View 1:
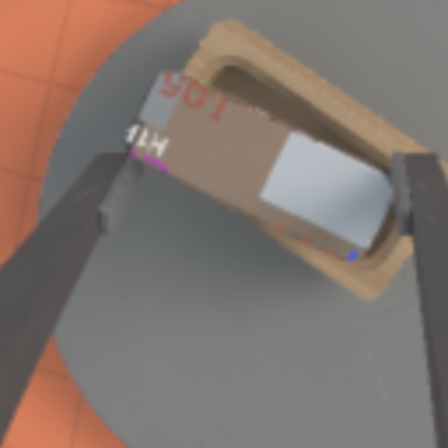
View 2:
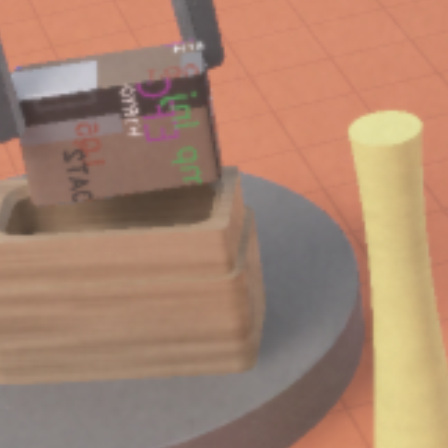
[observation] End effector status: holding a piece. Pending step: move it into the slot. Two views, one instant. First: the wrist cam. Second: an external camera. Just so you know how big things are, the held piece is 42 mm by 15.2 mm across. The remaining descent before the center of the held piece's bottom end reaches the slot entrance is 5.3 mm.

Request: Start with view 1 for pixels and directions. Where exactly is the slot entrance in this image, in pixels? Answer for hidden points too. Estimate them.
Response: (294, 164)
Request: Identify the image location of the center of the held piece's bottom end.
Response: (267, 159)
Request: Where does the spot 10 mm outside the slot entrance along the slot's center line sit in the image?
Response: (291, 169)
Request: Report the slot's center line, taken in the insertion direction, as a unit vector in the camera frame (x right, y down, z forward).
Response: [0.00, -0.08, 1.00]
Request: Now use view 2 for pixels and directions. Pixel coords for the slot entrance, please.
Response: (109, 203)
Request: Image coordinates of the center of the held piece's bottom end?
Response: (127, 178)
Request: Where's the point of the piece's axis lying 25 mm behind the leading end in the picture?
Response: (108, 78)
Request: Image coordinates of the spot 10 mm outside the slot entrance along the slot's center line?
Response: (102, 164)
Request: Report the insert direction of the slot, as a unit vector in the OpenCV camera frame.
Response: [0.12, 0.89, 0.43]
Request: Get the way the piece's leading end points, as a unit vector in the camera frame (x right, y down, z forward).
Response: [0.13, 0.87, 0.47]
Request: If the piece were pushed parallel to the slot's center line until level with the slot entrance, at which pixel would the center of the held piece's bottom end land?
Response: (130, 199)
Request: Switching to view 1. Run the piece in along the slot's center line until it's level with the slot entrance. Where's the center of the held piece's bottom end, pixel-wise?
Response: (270, 157)
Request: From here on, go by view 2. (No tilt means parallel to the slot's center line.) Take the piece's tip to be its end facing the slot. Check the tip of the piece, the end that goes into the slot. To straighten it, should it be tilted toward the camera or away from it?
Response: Toward the camera
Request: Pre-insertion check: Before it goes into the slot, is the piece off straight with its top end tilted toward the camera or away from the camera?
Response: Its top end is tilted 3° toward the camera.
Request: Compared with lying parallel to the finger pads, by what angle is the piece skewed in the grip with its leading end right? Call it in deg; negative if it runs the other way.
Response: 2
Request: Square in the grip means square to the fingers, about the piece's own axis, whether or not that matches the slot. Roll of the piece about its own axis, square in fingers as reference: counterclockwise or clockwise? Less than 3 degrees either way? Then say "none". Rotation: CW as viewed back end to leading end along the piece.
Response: Clockwise
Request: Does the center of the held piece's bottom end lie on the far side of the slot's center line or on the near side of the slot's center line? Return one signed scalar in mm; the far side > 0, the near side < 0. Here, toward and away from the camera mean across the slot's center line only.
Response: 0.5
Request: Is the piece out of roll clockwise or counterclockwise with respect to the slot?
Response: Counterclockwise
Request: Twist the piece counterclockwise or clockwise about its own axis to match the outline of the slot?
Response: Clockwise
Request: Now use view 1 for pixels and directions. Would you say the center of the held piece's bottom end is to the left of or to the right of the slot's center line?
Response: Left
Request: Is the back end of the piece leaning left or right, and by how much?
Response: Right, 2°
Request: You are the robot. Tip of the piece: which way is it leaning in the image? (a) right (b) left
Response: b
